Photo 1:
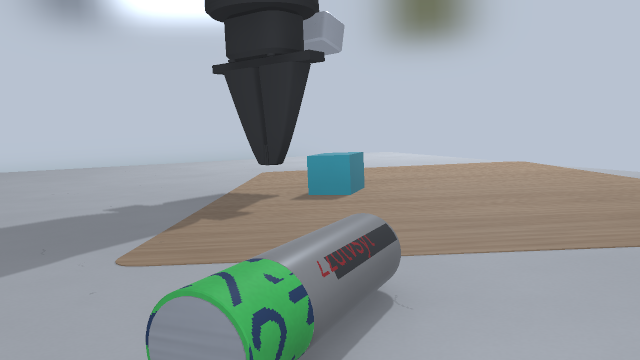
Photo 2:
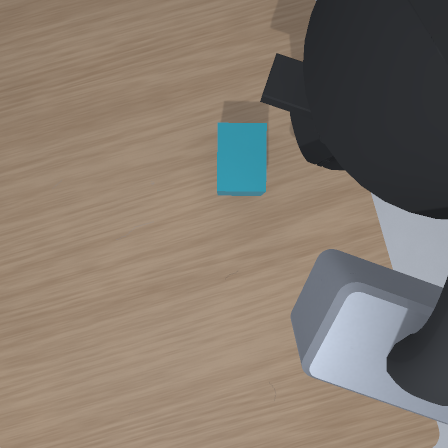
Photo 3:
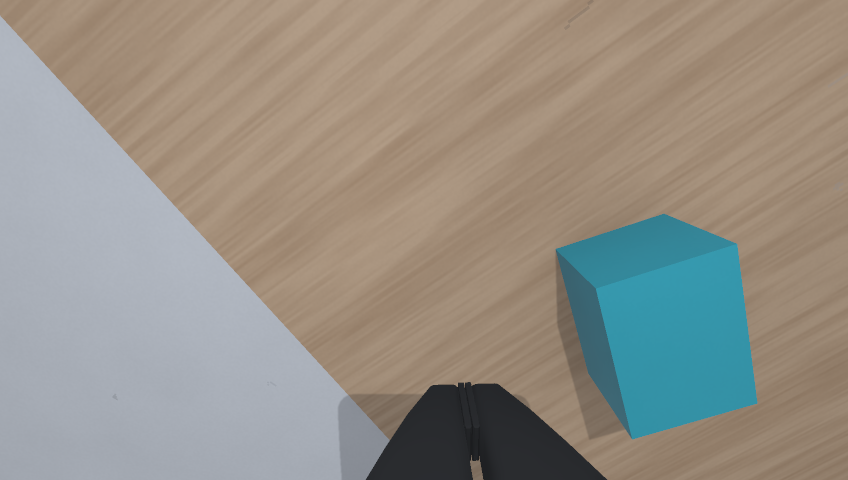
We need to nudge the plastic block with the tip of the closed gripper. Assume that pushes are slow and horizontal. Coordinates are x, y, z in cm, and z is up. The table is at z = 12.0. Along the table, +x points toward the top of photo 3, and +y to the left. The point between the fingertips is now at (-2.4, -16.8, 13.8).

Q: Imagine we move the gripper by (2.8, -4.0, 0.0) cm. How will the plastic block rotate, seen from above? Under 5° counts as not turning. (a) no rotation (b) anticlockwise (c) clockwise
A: c

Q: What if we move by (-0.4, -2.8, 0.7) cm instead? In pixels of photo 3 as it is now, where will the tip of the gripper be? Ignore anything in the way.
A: (598, 433)

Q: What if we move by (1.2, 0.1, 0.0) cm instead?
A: (459, 351)
